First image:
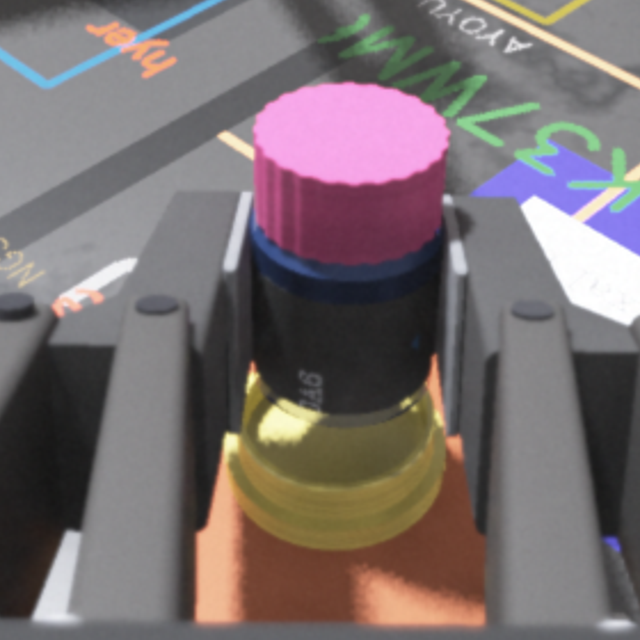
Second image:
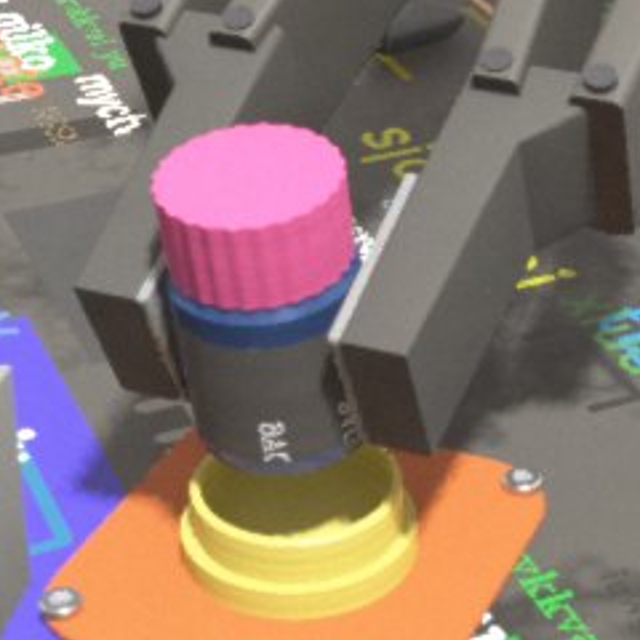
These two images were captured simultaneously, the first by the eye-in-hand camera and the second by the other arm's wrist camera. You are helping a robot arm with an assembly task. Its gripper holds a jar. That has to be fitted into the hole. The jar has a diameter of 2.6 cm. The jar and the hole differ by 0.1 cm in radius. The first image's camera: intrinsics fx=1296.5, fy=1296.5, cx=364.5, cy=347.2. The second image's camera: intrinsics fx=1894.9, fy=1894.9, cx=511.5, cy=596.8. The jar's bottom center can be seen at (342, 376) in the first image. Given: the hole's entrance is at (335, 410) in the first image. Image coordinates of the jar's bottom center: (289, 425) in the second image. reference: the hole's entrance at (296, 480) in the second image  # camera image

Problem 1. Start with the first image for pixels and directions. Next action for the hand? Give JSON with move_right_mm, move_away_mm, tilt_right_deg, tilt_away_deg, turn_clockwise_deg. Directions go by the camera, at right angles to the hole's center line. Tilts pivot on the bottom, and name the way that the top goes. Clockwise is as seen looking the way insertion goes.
{"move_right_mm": -0.9, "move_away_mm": 1.0, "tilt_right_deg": -1, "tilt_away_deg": -7, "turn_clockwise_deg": 0}
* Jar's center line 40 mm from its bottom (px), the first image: (351, 138)
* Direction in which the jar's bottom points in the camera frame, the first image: [-0.04, 0.77, 0.64]
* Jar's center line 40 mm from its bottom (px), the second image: (249, 183)
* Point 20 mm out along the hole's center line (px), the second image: (288, 361)
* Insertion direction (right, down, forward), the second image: [-0.01, 0.78, 0.62]
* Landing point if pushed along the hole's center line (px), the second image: (293, 475)
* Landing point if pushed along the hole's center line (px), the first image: (341, 414)
